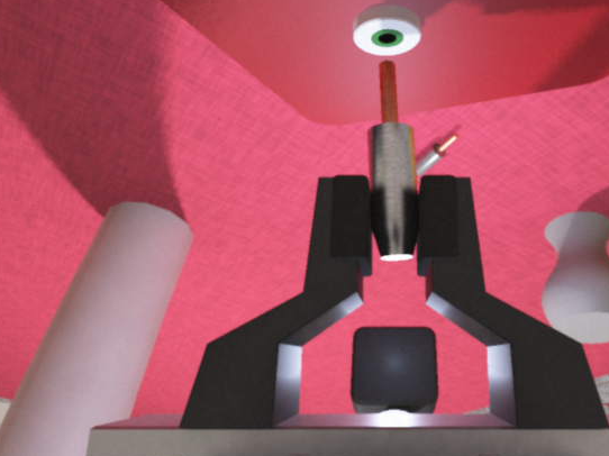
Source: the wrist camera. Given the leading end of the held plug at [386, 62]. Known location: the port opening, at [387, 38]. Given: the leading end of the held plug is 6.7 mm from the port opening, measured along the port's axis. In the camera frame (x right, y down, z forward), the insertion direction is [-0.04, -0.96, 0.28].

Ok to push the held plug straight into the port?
Yes. It's lined up and straight, so slide it straight in.

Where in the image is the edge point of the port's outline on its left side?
[377, 38]

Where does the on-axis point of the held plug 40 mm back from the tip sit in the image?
[395, 223]

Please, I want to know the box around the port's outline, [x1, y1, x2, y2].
[377, 33, 396, 43]

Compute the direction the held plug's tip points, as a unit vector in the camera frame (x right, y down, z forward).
[-0.05, -0.96, 0.27]

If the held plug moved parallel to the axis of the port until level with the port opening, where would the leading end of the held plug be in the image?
[386, 38]

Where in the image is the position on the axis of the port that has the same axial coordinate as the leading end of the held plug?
[388, 62]
